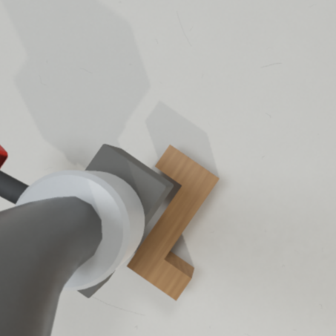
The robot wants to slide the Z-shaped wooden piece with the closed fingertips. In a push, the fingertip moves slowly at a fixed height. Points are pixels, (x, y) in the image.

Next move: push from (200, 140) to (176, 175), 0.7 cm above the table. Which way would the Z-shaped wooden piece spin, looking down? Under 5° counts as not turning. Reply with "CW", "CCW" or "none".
CCW
